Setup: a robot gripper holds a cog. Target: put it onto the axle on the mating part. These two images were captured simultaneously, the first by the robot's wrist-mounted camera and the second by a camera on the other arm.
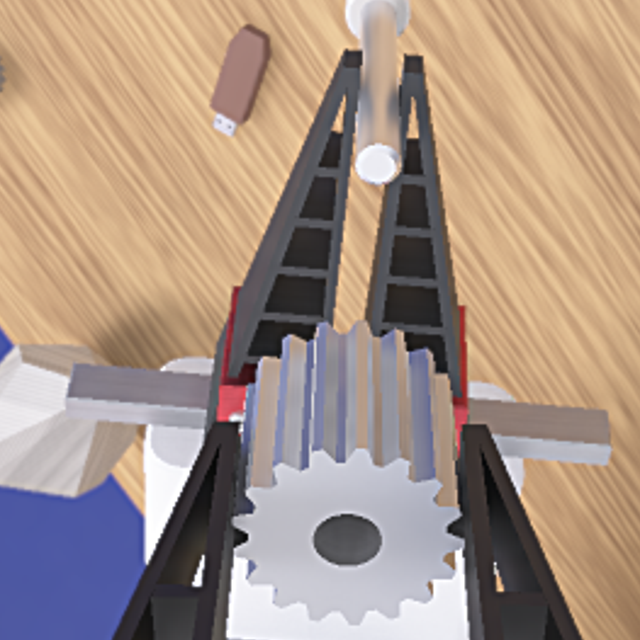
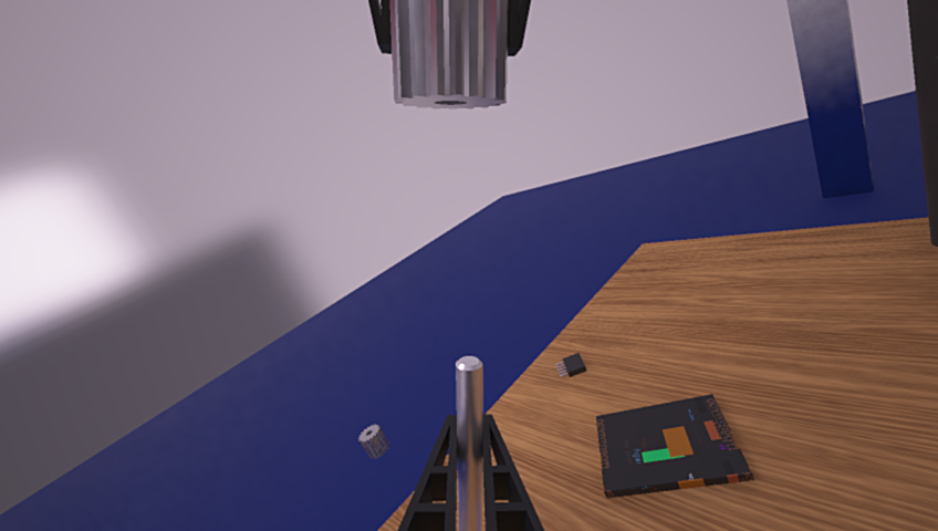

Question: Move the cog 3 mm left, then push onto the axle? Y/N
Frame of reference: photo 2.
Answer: No. That move goes the wrong way. Move the cog 3 mm right. Then push it straight on.
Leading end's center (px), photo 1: [349, 406]
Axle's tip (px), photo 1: [378, 167]
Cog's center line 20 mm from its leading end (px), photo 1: [347, 518]
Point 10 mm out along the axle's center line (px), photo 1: [378, 198]
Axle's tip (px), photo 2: [469, 360]
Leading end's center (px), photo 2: [450, 102]
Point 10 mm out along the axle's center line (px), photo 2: [468, 324]
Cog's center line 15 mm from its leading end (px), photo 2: [449, 25]
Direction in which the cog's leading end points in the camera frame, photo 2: [0.00, 0.97, 0.25]
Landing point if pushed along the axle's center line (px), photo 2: [455, 361]
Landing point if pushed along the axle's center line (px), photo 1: [355, 168]

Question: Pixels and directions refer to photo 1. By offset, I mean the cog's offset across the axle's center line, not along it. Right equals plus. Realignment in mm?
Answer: 3 mm
